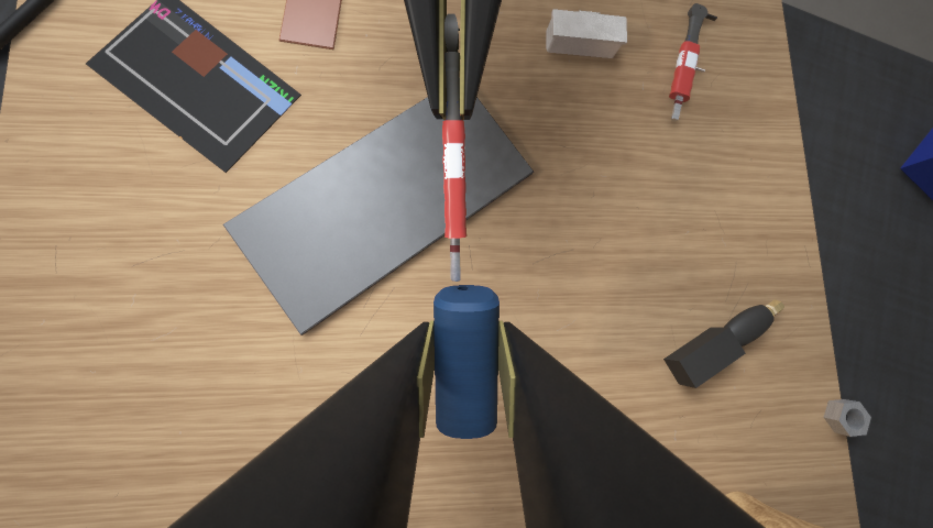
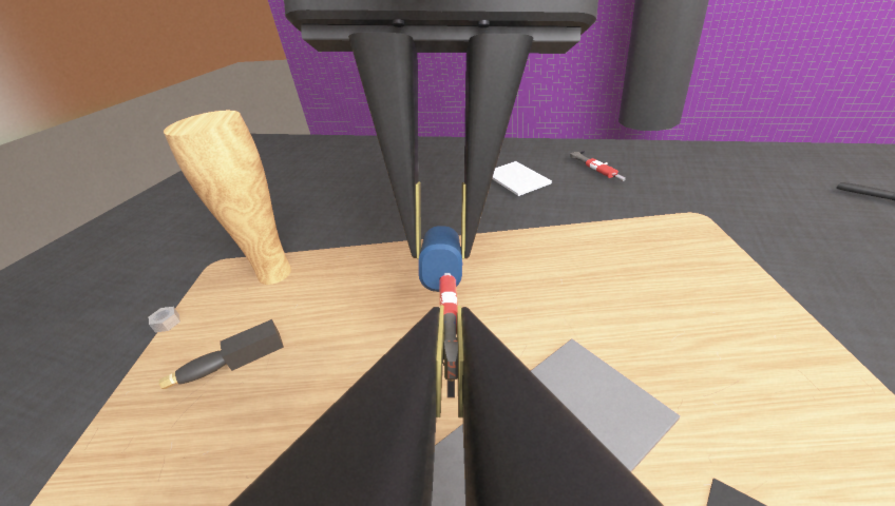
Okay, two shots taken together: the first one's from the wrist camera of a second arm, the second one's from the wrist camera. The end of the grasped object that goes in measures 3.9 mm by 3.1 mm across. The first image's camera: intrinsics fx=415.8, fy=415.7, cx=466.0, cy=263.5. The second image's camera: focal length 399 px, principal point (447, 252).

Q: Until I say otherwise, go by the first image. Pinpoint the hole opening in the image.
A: (463, 288)

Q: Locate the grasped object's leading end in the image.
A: (457, 280)

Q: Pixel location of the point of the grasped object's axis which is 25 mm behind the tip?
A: (455, 200)

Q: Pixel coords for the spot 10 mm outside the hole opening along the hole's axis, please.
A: (463, 258)

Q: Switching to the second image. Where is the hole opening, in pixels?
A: (442, 281)

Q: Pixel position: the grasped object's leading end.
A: (446, 276)

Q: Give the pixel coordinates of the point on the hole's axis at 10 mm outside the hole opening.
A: (441, 289)

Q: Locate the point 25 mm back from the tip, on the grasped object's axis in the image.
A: (448, 297)

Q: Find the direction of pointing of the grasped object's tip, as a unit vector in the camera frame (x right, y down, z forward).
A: [-0.02, -0.27, 0.96]

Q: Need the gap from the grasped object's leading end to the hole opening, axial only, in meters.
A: 0.0038

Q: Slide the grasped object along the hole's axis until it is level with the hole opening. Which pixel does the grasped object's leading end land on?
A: (446, 273)

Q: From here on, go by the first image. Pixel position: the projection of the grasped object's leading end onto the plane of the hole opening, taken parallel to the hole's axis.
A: (457, 291)

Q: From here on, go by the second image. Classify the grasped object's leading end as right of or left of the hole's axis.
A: Right

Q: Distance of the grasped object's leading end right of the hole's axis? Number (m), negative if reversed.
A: 0.0021

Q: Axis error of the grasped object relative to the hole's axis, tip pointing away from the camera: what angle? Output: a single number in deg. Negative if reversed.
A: -1

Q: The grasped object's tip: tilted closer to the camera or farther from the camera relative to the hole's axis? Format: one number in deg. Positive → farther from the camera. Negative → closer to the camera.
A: -1

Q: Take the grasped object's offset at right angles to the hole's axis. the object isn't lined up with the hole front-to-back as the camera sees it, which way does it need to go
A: back, away from the camera

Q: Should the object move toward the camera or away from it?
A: away

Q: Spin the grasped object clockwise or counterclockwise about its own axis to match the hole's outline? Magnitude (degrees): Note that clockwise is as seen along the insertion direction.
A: Hard to tell from this view: probably between 11 deg clockwise and 20 deg counterclockwise. A closer look or another angle would help.
